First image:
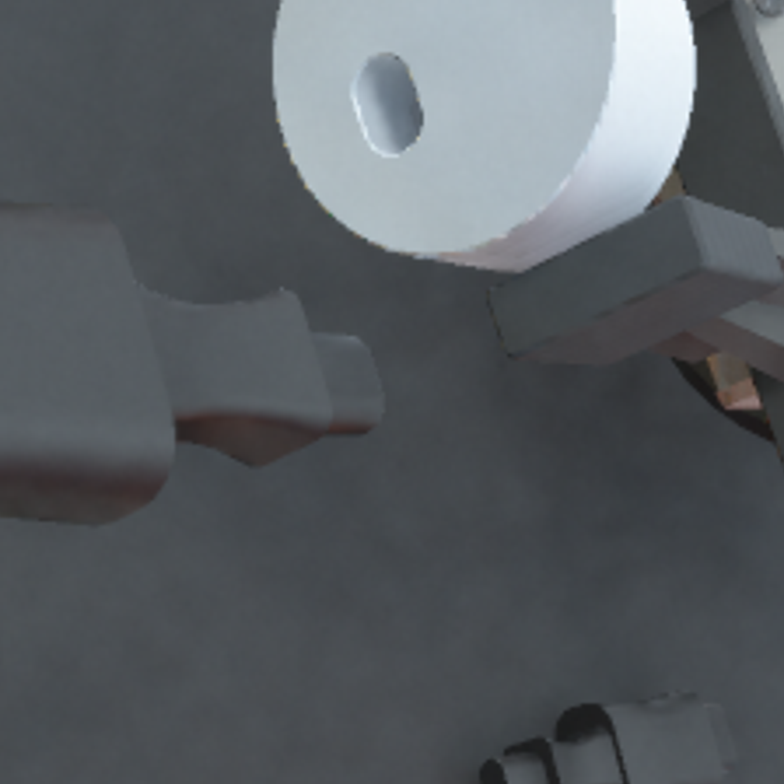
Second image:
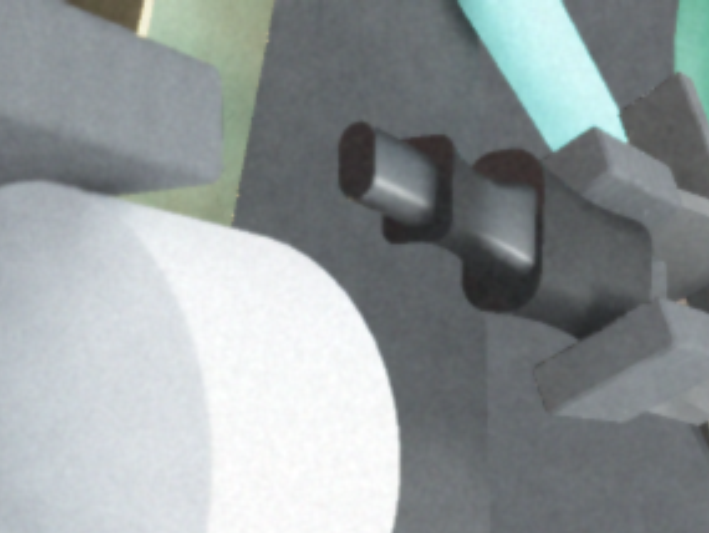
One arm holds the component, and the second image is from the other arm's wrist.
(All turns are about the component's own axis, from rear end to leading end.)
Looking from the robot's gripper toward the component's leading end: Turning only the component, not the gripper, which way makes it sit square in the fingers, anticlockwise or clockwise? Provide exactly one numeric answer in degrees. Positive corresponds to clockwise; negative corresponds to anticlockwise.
23.7
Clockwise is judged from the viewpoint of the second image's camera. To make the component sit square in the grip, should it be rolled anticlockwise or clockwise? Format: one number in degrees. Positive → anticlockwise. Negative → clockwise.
23.7
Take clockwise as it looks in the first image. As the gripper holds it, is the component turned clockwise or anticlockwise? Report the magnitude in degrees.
anticlockwise, 23.7 deg
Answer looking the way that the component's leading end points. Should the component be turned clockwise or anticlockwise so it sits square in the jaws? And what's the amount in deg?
clockwise, 23.7 deg
